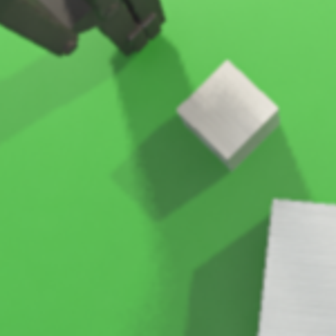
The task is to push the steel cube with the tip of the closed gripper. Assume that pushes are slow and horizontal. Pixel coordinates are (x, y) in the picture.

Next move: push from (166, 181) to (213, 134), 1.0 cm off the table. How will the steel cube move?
It slides along with almost no turn.
